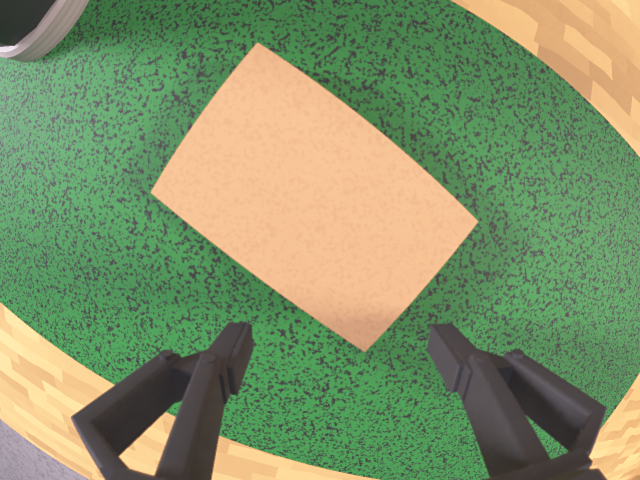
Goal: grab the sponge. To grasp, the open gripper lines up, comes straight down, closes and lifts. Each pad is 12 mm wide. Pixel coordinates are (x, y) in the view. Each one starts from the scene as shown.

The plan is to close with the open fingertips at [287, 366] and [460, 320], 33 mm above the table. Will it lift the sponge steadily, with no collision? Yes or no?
No

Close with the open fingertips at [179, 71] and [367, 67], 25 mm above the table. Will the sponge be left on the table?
Yes
